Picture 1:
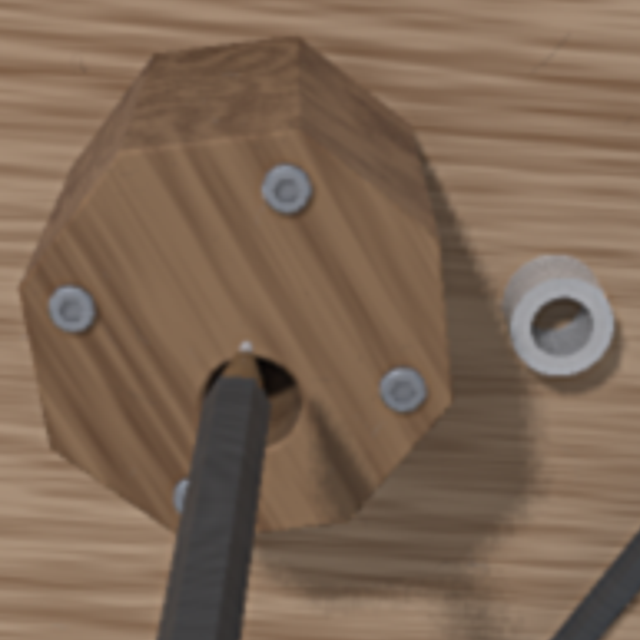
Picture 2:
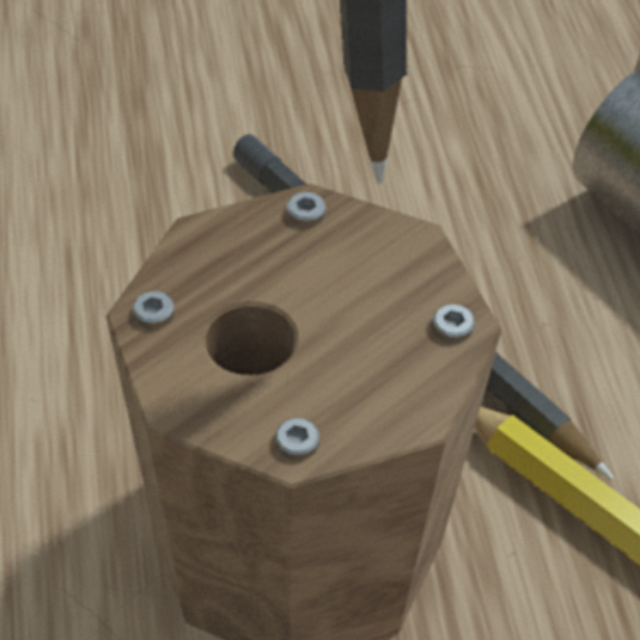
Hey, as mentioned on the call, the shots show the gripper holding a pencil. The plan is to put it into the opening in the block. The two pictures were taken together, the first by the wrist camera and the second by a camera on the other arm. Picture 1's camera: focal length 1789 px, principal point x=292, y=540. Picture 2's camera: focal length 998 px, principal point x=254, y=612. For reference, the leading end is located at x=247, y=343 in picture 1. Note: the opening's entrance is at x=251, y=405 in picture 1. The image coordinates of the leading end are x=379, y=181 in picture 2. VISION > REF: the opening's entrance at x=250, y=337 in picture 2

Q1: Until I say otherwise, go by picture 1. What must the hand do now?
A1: Tilt the pencil's rear end 2° right and 6° toward the camera, pivoting on its leading end. Shift the pencil 18 mm away from the camera. Then slide it straight in.
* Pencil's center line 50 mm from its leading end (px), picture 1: x=210, y=566
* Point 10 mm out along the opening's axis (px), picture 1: x=250, y=432
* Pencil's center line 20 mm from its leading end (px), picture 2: x=374, y=36
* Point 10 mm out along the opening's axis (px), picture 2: x=248, y=290
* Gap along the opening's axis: 26 mm
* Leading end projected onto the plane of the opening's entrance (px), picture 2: x=365, y=318
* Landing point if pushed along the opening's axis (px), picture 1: x=251, y=279
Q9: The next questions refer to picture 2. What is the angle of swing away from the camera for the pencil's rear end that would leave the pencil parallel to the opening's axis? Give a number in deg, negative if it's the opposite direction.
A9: -1
